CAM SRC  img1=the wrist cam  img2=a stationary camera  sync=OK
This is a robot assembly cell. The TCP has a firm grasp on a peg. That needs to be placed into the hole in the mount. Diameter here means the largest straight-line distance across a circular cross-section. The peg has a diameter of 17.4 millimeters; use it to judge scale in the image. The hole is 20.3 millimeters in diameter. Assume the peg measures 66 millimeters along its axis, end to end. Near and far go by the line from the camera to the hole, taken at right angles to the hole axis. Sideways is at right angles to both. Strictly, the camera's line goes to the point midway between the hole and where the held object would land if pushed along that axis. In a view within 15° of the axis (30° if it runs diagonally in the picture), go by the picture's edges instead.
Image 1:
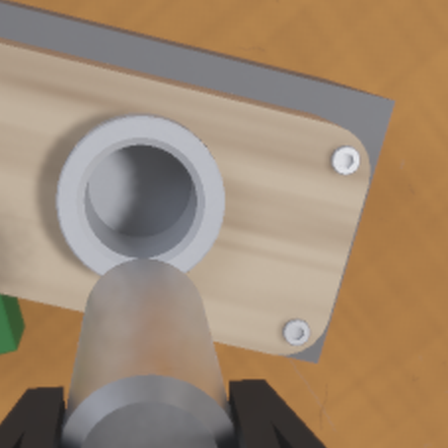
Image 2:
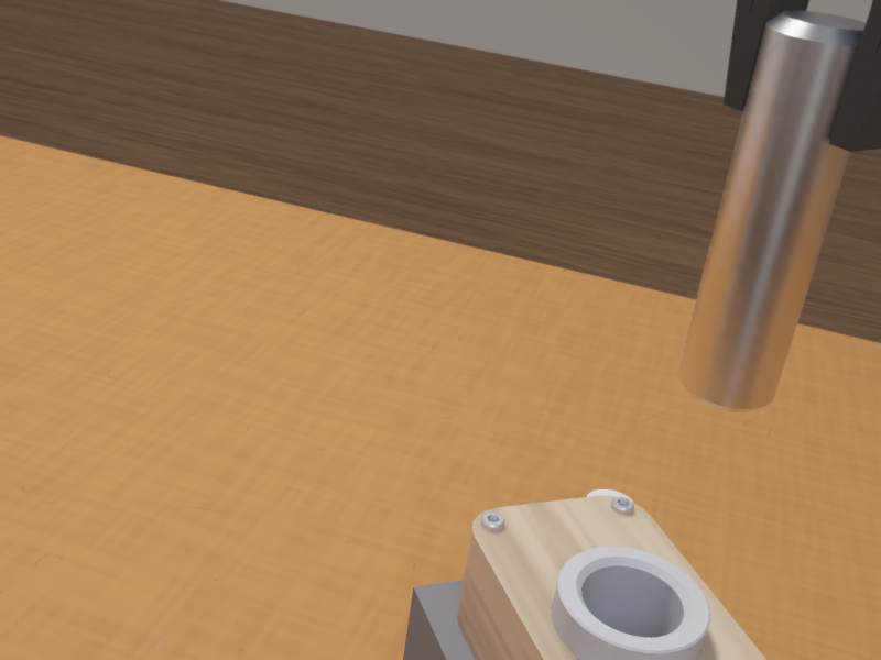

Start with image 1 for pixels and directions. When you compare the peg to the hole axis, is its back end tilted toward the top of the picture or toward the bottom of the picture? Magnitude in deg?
Up, 1°
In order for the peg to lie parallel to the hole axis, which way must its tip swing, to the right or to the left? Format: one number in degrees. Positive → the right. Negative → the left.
0
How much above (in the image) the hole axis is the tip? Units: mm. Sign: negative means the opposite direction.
-10
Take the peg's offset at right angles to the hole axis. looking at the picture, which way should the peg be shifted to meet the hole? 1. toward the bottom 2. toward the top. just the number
2
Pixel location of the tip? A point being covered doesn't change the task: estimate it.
(144, 315)
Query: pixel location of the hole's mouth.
(140, 203)
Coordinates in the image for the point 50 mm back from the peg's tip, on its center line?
(147, 417)
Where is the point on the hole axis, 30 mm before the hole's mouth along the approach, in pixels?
(141, 232)
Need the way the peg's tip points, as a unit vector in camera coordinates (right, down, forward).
[-0.01, -0.33, 0.94]
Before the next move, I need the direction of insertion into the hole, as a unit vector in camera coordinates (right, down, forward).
[-0.01, -0.35, 0.94]
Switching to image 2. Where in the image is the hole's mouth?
(634, 595)
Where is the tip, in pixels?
(723, 392)
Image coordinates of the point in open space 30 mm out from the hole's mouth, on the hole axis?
(668, 469)
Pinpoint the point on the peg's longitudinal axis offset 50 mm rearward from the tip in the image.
(798, 125)
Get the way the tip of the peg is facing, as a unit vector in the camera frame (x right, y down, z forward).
[-0.11, 0.88, 0.46]
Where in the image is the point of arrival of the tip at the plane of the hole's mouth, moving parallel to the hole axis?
(668, 580)
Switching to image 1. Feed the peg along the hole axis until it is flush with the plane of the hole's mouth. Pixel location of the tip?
(142, 257)
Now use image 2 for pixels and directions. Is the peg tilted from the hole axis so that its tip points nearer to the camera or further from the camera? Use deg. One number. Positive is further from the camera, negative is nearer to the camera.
1
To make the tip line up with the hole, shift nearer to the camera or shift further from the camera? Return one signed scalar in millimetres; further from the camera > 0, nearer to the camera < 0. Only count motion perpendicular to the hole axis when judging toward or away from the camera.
-8
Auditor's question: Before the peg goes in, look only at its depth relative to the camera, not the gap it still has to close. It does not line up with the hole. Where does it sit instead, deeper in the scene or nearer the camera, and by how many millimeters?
Deeper in the scene, 8 mm
